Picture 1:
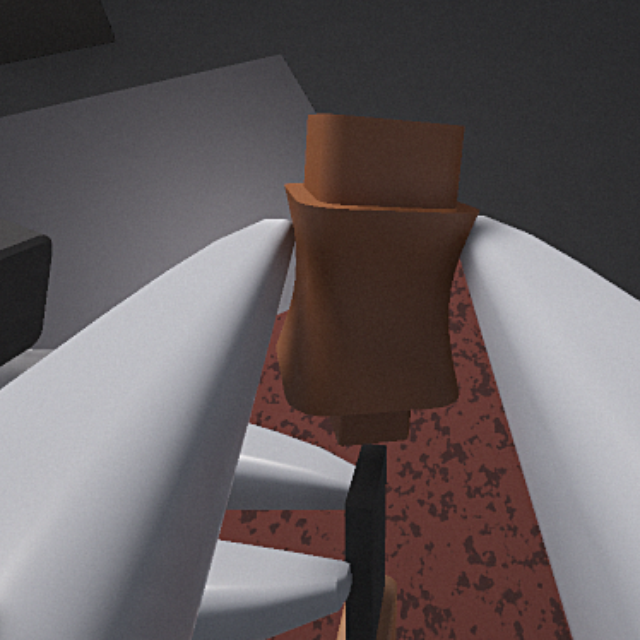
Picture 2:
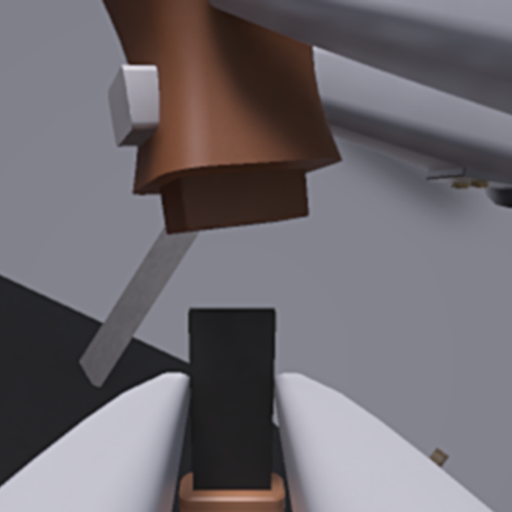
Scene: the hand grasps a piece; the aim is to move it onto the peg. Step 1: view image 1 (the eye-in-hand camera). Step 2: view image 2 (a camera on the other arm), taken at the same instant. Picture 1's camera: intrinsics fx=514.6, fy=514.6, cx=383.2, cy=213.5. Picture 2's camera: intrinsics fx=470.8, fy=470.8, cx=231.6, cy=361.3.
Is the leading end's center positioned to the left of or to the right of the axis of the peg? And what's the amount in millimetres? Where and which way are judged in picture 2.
Right, 1.0 mm

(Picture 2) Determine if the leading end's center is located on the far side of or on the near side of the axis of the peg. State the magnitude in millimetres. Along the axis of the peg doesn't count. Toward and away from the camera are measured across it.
Near side, 1.6 mm

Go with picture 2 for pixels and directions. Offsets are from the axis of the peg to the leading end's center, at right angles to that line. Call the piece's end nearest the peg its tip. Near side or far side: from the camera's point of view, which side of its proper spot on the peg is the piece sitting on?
Near side

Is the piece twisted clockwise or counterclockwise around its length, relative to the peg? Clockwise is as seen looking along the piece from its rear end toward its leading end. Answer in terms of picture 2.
Counterclockwise

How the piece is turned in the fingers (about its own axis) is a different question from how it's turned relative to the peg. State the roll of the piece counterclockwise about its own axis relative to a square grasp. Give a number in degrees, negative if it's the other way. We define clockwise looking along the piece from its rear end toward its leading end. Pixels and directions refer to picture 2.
15

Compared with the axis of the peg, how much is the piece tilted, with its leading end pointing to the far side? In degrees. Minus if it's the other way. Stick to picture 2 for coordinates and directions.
-3

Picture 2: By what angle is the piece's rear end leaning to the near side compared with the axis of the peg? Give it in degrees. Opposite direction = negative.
-3
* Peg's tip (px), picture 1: (367, 473)
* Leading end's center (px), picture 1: (358, 406)
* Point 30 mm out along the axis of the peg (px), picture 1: (367, 343)
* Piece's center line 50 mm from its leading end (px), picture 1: (378, 152)
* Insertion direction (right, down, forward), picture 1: [-0.01, 0.96, 0.27]
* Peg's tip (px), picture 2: (232, 310)
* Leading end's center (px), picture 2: (237, 225)
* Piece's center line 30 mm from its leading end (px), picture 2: (216, 47)
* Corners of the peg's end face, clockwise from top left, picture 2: (189, 307), (274, 307), (276, 312), (187, 312)
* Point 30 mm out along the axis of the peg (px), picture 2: (232, 149)
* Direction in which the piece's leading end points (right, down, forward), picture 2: [0.12, 0.96, 0.25]
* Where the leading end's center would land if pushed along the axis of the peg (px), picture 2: (237, 311)
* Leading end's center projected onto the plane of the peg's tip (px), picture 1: (358, 475)
